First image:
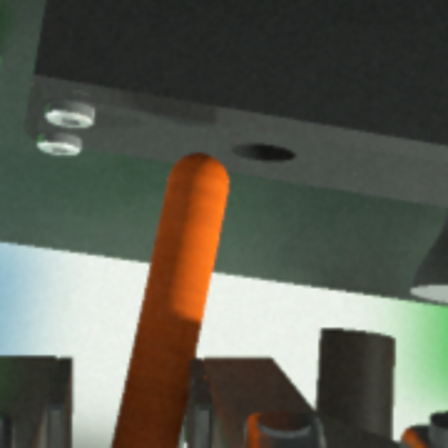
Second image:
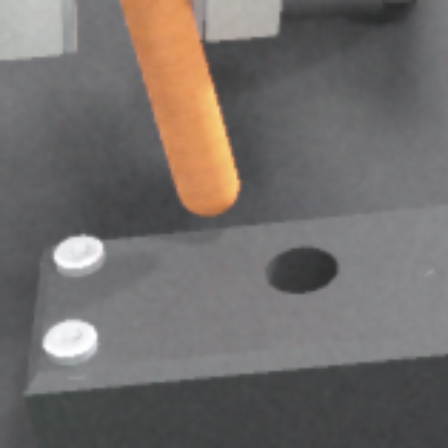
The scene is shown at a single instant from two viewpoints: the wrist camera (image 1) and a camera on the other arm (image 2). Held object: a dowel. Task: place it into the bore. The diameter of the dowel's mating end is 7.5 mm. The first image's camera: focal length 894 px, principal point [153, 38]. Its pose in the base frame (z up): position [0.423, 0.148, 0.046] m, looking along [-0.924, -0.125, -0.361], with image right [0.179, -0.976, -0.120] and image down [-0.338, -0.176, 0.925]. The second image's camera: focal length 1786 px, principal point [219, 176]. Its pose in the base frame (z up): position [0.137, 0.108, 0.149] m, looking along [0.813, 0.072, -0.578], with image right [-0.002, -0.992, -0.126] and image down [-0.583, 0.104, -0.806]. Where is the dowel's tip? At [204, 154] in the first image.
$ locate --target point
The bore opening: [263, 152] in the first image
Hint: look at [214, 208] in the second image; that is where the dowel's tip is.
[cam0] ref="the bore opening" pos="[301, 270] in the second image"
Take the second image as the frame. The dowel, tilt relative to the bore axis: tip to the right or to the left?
right

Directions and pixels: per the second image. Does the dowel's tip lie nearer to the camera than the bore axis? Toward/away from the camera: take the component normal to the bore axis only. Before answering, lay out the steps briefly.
The second image: tip at [214, 208], bore at [301, 270]
The first image: tip at [204, 154], bore at [263, 152]
Let g be the gap along the axis, d the offset away from the second image's camera, and s the offset to the right in the second image
s ≈ -9.5 mm
In the second image it looks 9.0 mm out along the axis: 0.78 g + 0.62 d + 0.02 s = 9.0
In the first image it looks 0.9 mm out along the axis: 0.97 g - 0.25 d + 0.05 s = 0.9
Solving: g = 4.0 mm, d = 9.8 mm
=> no

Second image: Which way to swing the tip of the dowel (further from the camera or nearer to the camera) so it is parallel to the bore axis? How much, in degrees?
nearer, 3°
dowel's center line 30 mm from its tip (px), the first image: [152, 406]
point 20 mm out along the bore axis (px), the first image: [251, 302]
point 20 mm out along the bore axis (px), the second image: [284, 134]
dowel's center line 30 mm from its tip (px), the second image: [157, 10]
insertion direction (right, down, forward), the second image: [0.13, 0.81, 0.58]
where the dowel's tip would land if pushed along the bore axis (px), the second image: [218, 233]
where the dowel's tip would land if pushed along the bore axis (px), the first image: [207, 124]
